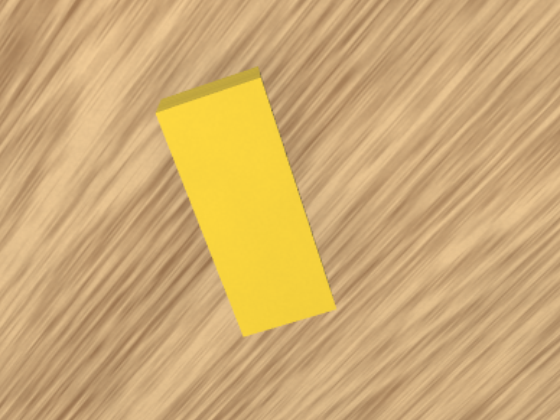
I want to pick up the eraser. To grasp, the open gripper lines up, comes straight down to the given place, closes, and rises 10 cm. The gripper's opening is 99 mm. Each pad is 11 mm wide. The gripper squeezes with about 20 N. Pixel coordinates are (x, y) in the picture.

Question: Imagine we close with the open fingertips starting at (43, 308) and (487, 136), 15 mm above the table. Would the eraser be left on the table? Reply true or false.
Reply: true
